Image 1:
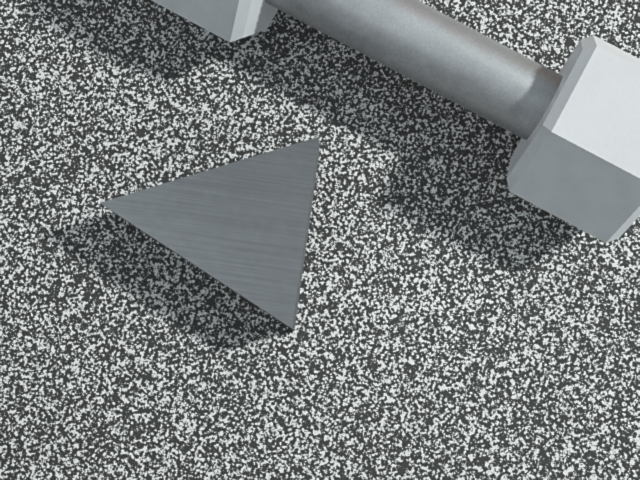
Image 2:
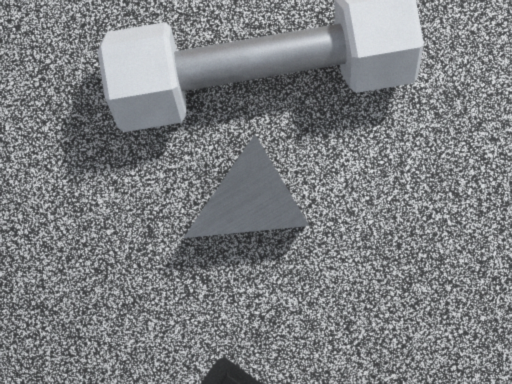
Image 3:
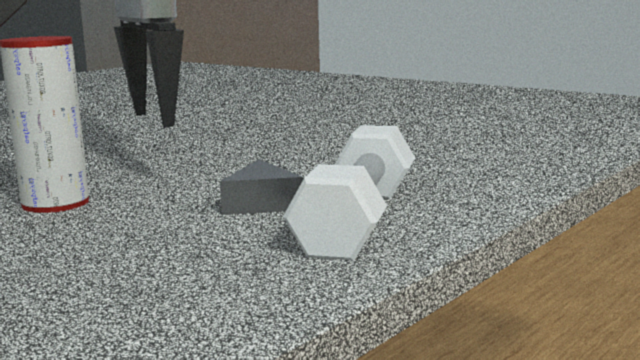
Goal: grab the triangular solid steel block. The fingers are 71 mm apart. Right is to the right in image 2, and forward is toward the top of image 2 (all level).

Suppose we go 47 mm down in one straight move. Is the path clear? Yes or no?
No
